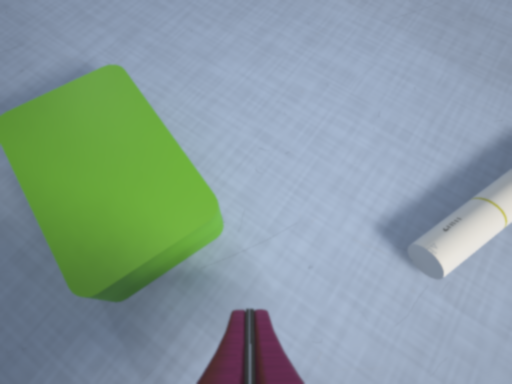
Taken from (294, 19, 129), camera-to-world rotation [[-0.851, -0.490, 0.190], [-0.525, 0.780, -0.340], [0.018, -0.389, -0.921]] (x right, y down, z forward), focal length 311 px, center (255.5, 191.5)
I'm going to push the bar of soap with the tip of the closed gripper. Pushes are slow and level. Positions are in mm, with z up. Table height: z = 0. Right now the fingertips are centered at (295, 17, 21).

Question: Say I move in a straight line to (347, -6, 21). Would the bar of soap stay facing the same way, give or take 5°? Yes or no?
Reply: No
